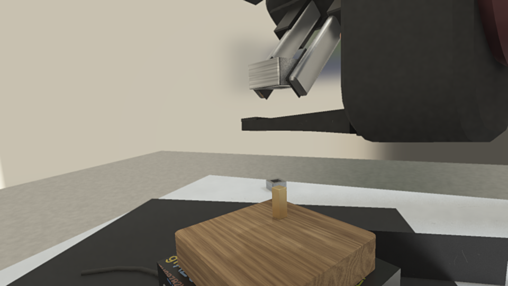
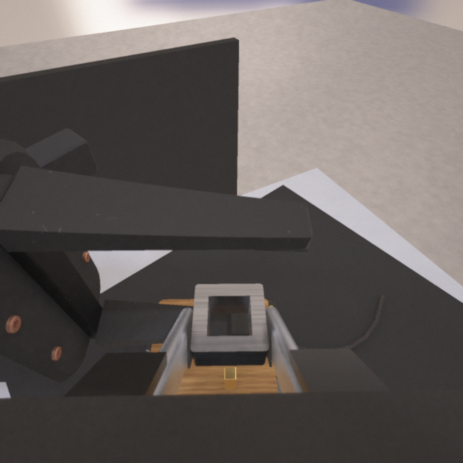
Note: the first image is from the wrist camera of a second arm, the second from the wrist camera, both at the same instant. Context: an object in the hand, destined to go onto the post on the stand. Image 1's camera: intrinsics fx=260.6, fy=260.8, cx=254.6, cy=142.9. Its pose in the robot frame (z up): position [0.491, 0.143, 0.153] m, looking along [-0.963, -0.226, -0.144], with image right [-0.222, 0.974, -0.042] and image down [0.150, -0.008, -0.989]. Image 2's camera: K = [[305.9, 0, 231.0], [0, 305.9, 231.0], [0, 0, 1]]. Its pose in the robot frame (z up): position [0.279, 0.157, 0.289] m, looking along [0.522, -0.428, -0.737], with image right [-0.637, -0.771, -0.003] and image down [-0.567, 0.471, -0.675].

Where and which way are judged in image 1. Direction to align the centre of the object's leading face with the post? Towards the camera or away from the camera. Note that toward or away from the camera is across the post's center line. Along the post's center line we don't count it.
towards
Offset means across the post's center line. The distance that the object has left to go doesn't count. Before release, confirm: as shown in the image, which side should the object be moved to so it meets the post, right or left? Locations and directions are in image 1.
Left
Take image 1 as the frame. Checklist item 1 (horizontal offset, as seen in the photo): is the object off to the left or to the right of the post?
Right
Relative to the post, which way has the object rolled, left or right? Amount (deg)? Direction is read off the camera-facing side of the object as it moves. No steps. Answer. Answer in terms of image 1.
0°
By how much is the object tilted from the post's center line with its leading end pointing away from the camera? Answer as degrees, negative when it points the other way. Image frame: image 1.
0
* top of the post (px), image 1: [279, 187]
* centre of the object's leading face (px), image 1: [280, 87]
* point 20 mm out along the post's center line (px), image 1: [278, 157]
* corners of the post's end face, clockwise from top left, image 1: [272, 187], [279, 185], [285, 187], [278, 189]
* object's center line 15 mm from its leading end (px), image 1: [279, 63]
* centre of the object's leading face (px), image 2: [229, 331]
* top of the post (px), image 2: [230, 373]
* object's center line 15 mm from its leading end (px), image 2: [229, 315]
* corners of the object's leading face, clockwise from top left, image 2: [198, 302], [260, 301], [265, 365], [193, 366]
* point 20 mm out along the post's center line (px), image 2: [229, 360]
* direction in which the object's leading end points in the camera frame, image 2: [-0.01, 0.68, 0.74]
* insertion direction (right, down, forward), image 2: [0.00, 0.68, 0.74]
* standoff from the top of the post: 64.3 mm
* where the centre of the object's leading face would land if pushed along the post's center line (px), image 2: [230, 379]
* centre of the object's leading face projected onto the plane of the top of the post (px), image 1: [282, 185]
